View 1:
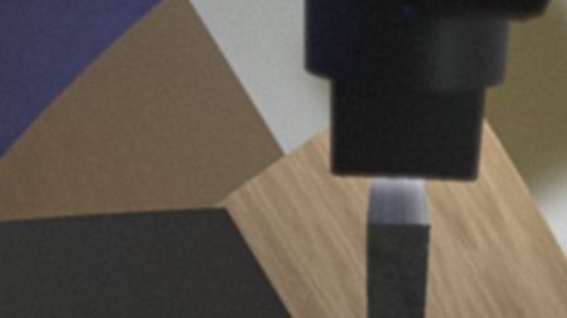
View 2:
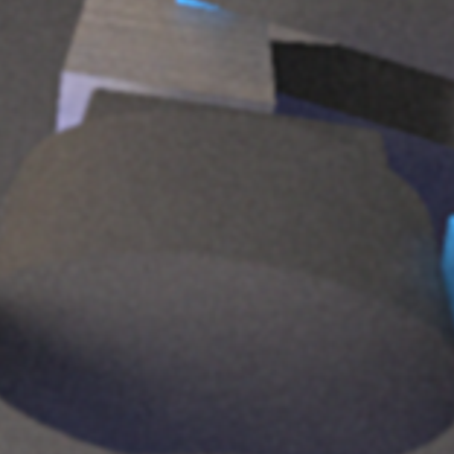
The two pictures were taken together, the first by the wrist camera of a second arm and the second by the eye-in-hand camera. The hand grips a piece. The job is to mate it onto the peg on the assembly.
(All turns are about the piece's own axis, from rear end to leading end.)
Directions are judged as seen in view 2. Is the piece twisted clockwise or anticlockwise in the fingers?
Clockwise
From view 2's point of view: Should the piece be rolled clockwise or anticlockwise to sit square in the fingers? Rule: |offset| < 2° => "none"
Anticlockwise
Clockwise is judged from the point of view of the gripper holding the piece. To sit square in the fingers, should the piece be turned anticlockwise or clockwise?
Anticlockwise
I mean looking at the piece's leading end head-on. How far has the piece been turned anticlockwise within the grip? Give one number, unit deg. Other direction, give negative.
8
